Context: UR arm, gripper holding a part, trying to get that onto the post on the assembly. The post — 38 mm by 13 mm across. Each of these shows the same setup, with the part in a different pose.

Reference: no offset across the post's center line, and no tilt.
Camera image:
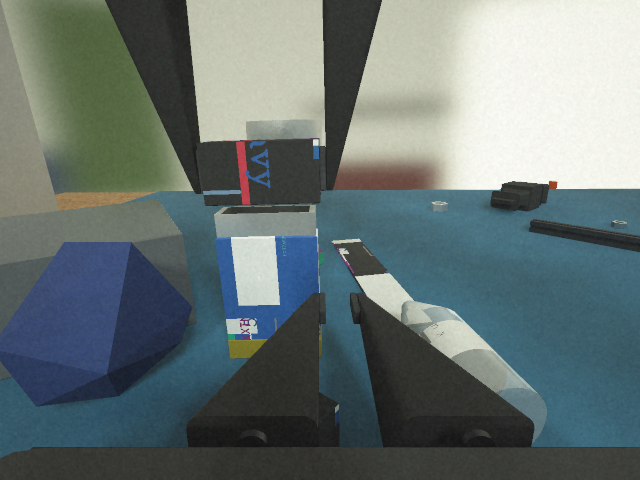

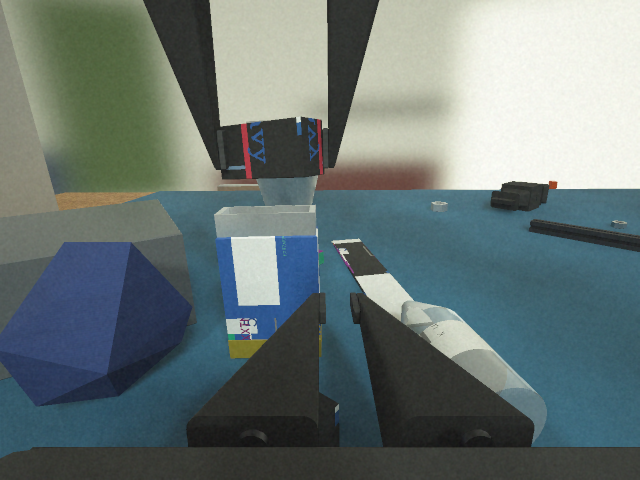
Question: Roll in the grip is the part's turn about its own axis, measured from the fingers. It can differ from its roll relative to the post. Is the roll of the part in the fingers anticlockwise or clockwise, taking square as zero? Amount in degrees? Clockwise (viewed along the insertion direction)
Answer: clockwise, 27°

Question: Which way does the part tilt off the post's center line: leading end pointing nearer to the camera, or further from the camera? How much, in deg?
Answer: nearer, 5°
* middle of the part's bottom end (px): (272, 177)
